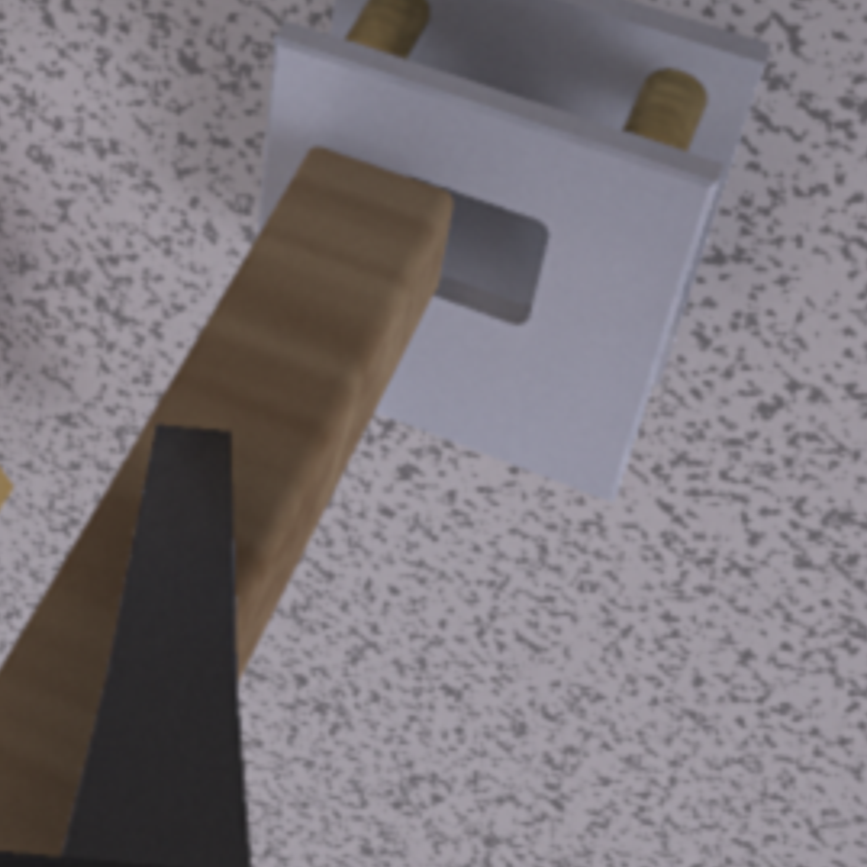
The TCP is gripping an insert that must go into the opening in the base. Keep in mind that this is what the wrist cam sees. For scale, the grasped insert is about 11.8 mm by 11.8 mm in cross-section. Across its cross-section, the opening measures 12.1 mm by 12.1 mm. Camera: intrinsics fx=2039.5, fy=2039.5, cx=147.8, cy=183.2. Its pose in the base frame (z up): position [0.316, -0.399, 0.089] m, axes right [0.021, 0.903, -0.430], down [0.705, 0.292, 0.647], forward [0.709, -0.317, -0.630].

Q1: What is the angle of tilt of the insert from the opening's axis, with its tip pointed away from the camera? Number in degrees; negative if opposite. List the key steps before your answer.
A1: Tip at (373, 220)
50 mm back along its center line: (80, 755)
If it were straight, that would be at (81, 753)
The difference has a component of 1.8 px further from the camera
At about 7.03 px/mm, that's 1.8 / 7.03 = 0.3 mm
Its back end leans asin(0.3 / 50) = 0° that way
So: 0
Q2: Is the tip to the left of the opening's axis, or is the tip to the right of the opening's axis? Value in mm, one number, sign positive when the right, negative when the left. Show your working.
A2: Tip at (373, 220), opening at (463, 251)
Gap along the axis ≈ 0.2 mm
Pushed straight in, it lands at (374, 218)
Its miss has a component of 94.1 px to the left
Scale that way ≈ 13.14 px/mm
Offset = 94.1 / 13.14 = 7.2 mm
So: -7.2
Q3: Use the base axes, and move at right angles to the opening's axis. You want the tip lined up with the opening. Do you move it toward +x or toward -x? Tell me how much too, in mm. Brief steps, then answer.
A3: Move to the right ≈ 7.2 mm, along [0.25, 0.97, 0.00]
Move further from the camera ≈ -1.3 mm, along [0.97, -0.25, 0.00]
x: 7.2 × 0.25 + -1.3 × 0.97 = 0.5 mm
So: 0.5 mm +x
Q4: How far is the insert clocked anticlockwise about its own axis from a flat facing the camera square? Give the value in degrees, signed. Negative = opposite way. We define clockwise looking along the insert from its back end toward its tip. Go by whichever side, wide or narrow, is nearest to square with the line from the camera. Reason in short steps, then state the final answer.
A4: Across its tip, its midline runs from (302, 195) to (445, 245)
Square to the camera, that would run from (306, 183) to (441, 257)
So it's rolled about 14° anticlockwise
So: 14
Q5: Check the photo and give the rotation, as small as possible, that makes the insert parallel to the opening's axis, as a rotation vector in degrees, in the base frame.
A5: [0, 0, 0]
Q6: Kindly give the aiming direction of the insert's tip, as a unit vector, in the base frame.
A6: [0.00, 0.00, -1.00]
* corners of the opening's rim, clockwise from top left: (397, 171), (552, 224), (526, 329), (380, 277)
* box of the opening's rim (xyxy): [380, 171, 552, 329]
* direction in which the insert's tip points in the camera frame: [0.43, -0.65, 0.63]
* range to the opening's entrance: 15.7 cm
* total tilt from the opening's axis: 0°
